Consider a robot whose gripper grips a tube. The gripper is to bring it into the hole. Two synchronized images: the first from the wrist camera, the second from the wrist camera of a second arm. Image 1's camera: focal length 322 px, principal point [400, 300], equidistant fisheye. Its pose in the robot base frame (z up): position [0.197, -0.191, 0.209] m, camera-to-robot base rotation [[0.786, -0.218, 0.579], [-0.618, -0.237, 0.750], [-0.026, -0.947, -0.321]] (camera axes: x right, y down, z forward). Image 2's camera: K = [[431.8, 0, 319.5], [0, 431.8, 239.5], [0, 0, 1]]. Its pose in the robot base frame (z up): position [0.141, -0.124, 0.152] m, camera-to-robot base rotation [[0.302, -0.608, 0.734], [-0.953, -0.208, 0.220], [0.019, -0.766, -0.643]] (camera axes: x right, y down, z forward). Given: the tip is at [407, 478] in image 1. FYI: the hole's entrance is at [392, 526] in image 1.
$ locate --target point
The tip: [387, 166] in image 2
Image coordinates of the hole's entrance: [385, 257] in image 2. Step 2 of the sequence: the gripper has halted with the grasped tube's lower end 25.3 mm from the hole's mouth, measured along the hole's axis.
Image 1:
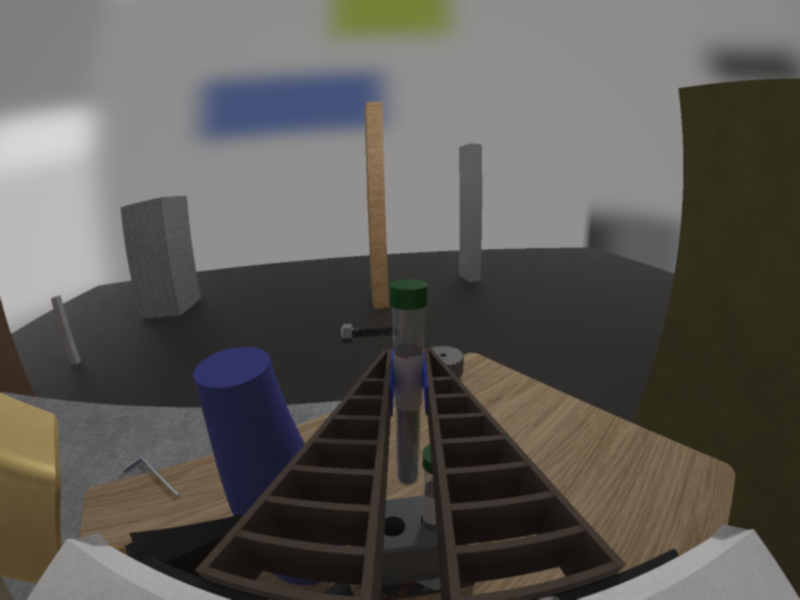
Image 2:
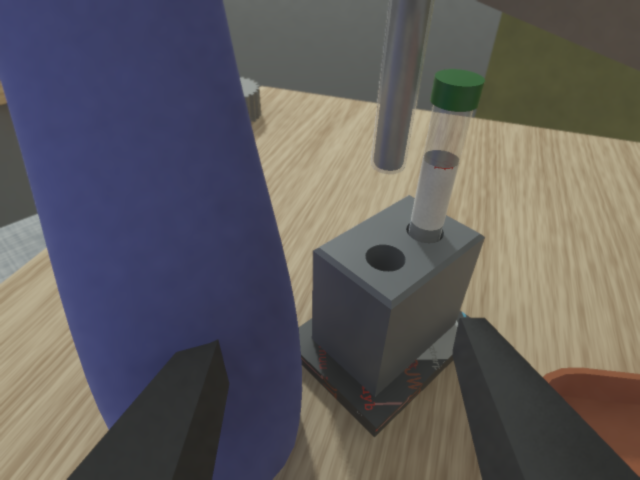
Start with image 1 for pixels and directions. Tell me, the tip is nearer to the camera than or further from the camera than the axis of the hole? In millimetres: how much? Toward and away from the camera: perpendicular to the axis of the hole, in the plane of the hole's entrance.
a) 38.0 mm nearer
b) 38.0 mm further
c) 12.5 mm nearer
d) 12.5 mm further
d
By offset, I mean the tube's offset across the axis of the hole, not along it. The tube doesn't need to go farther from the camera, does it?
No, it doesn't.
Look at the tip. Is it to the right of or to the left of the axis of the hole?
Right
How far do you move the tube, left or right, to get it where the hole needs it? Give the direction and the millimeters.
8.6 mm left
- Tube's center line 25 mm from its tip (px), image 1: [408, 443]
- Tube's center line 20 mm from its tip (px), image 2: [396, 104]
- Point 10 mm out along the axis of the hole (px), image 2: [389, 234]
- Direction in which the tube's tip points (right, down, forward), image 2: [-0.03, 0.78, 0.63]
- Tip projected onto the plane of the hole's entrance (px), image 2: [379, 228]
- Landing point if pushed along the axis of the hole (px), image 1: [408, 506]
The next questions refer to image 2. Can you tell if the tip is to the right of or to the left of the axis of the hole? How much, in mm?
3.5 mm left
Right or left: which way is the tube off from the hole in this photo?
It's off to the left.
